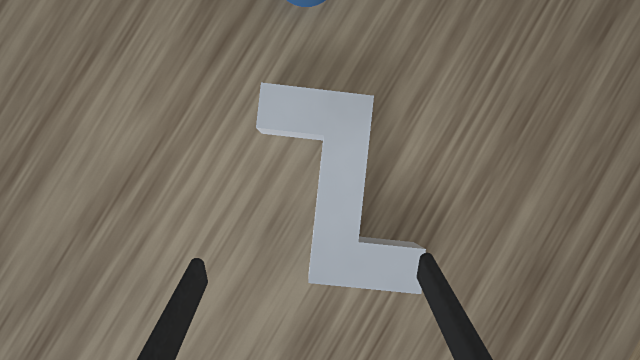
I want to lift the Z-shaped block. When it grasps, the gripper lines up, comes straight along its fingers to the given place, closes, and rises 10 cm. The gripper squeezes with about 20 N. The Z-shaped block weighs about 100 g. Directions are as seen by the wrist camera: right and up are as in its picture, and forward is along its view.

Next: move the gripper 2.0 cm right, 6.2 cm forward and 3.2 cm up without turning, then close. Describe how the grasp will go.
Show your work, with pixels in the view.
Open fingertips: (275, 189) and (416, 187)
Their height above the table: 1.4 cm
Way in: clear.
The fingers overlap it by 1.1 cm from their tips.
Width at the pads: 2.8 cm
Once gripped, the pads press on it about 5° from head-on.
Weight: about 100 g
Center of mass: (339, 188)
The pads can hold that.
Answer: It's held firmly, and lifts cleanly.
